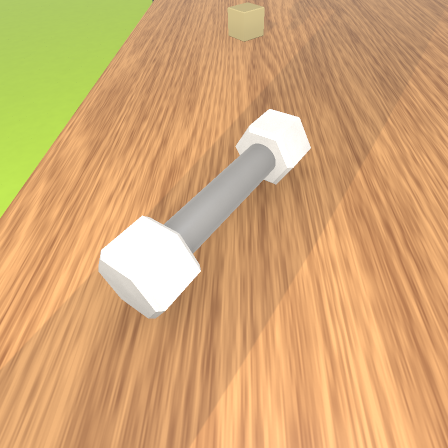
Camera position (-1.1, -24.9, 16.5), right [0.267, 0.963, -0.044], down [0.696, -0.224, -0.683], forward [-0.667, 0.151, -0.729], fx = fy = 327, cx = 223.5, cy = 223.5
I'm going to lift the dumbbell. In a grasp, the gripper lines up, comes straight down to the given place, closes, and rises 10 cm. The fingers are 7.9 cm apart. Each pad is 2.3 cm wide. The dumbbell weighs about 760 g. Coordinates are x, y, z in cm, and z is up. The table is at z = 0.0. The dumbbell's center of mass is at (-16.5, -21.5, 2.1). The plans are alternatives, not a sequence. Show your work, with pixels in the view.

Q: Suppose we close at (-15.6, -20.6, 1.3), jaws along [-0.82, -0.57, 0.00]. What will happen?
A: Open fingertips: (194, 188) and (289, 241)
Their height above the table: 1.3 cm
Way in: clear.
The fingers overlap it by 2.0 cm from their tips.
Width at the pads: 2.3 cm
Once gripped, the pads press on it head-on.
Weight: about 760 g
Center of mass: (221, 197), 0.2 cm horizontally from the middle of where it's gripped
The pads can hold that.
Answer: It's held firmly, and lifts cleanly.

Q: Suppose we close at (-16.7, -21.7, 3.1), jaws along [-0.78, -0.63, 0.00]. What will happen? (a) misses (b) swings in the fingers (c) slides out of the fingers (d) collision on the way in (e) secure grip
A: Open fingertips: (169, 165) and (270, 209)
Their height above the table: 3.1 cm
Way in: clear.
The fingers overlap it by 0.3 cm from their tips.
They meet a corner or a slope.
That's too steep for friction to hold.
Answer: c

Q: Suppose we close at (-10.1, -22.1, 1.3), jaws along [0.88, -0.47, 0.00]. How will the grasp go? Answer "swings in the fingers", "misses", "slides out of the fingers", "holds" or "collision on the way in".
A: Open fingertips: (226, 361) and (254, 233)
Their height above the table: 1.3 cm
Way in: clear.
Between the pads: nothing. They close 0.9 cm to the side of it.
Answer: misses

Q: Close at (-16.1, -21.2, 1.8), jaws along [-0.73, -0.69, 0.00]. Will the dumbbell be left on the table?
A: Open fingertips: (177, 185) and (283, 225)
Their height above the table: 1.8 cm
Way in: clear.
The fingers overlap it by 1.5 cm from their tips.
Width at the pads: 2.4 cm
Once gripped, the pads press on it head-on.
Weight: about 760 g
Center of mass: (221, 197), 0.2 cm horizontally from the middle of where it's gripped
The pads can hold that.
Answer: No.
